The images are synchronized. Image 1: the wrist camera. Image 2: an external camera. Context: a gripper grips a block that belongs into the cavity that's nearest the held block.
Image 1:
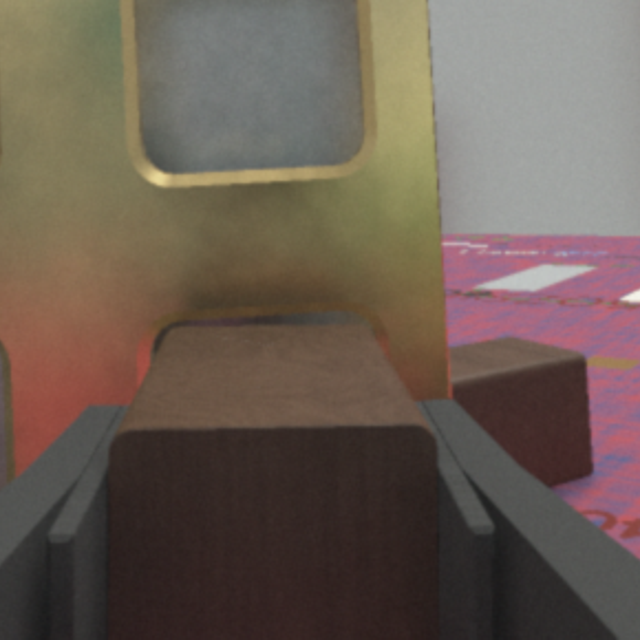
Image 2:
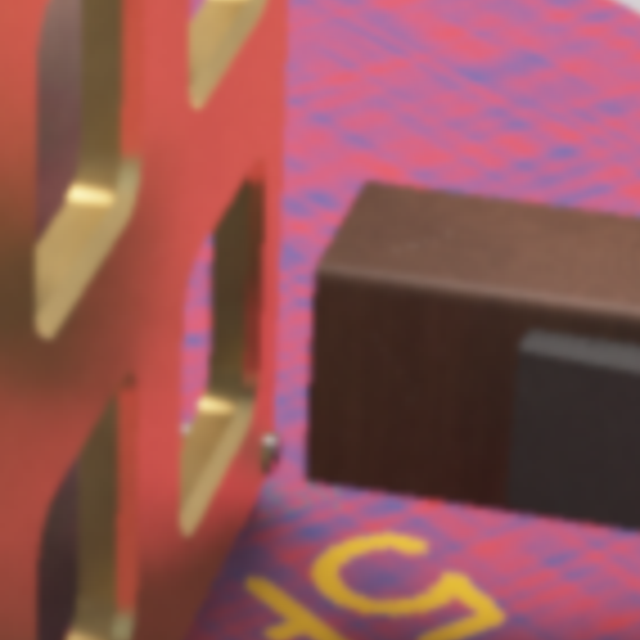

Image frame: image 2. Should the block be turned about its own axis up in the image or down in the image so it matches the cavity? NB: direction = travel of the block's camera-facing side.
Down

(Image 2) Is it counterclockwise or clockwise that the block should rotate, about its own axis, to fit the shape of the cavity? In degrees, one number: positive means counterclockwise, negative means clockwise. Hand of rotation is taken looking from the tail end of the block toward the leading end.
+3

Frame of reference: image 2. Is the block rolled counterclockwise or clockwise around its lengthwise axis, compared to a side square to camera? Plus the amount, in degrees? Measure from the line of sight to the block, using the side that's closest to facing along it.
Counterclockwise, 26°

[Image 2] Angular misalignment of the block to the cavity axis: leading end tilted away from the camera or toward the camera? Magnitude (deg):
0°

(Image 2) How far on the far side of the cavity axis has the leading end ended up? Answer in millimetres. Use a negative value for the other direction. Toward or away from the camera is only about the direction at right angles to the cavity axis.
-2.0
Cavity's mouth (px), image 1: [268, 433]
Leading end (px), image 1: [269, 431]
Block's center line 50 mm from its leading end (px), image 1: [273, 570]
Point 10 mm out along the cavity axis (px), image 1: [268, 451]
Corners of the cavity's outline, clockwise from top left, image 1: [147, 324], [376, 310], [389, 541], [158, 558]
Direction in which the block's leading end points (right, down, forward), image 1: [-0.05, 0.04, 1.00]
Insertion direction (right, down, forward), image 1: [-0.04, 0.04, 1.00]
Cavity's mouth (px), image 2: [224, 344]
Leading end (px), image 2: [335, 329]
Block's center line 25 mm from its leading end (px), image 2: [515, 355]
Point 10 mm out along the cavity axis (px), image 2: [294, 355]
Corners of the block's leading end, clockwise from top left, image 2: [368, 173], [356, 385], [302, 488], [312, 268]
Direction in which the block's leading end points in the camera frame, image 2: [-0.96, -0.15, 0.23]
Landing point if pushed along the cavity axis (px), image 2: [225, 313]
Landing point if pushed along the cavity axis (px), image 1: [269, 405]
